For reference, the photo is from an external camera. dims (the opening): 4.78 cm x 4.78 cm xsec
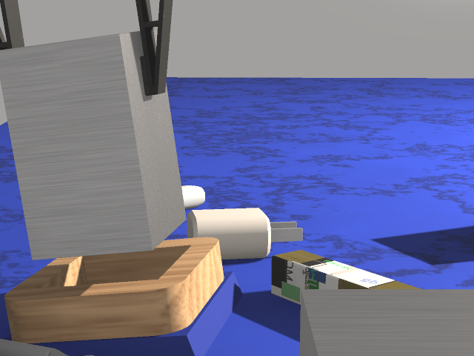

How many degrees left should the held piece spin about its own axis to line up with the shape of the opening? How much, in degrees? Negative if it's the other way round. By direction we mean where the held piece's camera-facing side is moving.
0
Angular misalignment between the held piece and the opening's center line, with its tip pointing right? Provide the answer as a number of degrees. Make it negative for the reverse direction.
0
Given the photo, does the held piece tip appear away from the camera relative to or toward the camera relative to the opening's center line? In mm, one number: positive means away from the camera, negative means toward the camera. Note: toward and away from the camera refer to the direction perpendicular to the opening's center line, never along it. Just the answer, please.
0.0
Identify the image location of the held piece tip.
(113, 239)
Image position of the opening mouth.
(117, 265)
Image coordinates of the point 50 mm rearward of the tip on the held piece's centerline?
(92, 111)
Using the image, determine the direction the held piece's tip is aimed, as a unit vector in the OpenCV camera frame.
[0.13, 0.98, 0.17]
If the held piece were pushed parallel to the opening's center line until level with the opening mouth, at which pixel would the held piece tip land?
(117, 265)
